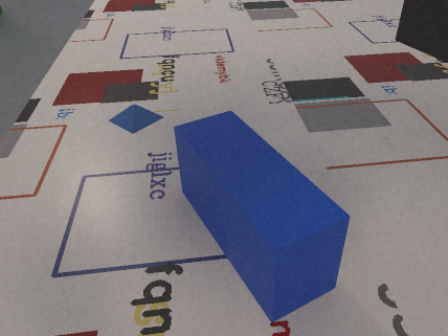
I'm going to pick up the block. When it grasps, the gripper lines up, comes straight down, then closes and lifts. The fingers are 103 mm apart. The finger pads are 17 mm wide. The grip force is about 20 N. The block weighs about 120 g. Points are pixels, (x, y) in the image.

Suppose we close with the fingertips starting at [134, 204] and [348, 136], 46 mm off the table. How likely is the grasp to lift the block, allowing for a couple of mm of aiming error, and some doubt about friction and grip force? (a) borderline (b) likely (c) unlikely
c
